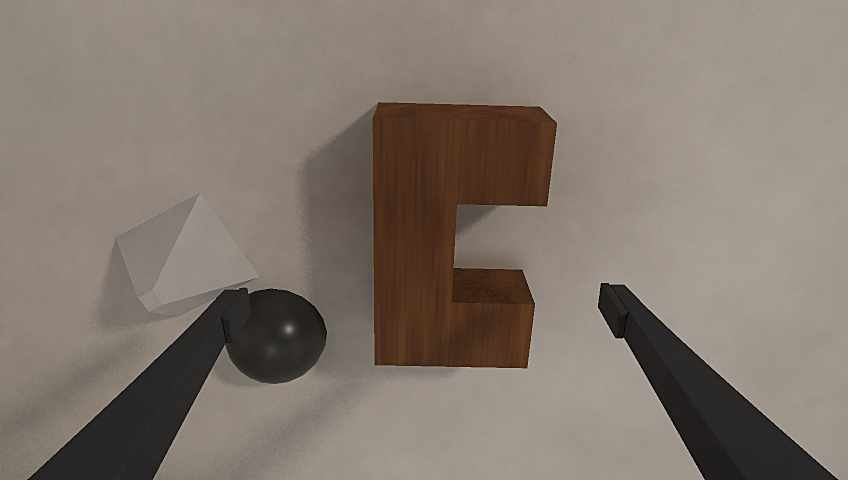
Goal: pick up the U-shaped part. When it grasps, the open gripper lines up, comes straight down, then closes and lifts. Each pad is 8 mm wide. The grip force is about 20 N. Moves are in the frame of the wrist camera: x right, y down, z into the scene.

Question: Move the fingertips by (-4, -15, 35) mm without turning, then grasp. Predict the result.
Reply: It's held firmly, and lifts cleanly.

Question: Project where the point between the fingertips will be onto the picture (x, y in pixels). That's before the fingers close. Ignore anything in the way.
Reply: (413, 245)

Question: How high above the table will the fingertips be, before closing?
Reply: 19 mm

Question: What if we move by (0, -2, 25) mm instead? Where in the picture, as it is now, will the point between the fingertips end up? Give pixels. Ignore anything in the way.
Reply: (422, 284)

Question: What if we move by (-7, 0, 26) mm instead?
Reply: (404, 289)

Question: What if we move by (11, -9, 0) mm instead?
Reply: (462, 268)

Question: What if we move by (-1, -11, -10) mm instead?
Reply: (422, 262)

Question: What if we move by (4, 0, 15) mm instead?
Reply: (435, 292)

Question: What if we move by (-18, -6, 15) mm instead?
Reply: (369, 274)

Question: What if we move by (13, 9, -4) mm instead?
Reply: (467, 328)
